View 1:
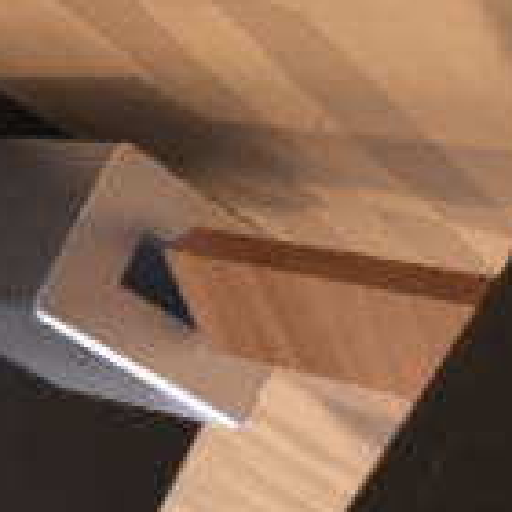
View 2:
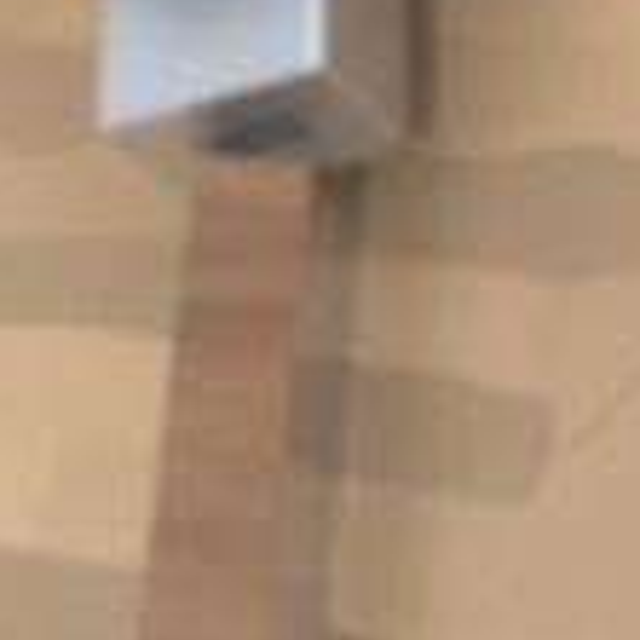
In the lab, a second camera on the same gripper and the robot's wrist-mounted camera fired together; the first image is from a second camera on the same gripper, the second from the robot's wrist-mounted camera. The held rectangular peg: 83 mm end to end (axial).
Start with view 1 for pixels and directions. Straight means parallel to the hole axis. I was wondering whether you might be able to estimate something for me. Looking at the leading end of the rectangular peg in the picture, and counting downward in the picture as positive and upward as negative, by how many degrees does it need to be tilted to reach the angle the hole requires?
+2°

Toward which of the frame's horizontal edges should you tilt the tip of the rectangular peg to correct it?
Toward the bottom edge

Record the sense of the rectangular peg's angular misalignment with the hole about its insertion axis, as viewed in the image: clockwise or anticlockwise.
clockwise

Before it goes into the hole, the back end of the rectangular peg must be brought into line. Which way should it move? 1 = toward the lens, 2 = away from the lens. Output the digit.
1

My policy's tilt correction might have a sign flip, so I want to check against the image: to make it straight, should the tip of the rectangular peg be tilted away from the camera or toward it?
The tip should be tilted away from the camera.

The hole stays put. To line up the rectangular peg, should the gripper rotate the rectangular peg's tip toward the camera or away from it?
Rotate the tip 5° away from the camera.
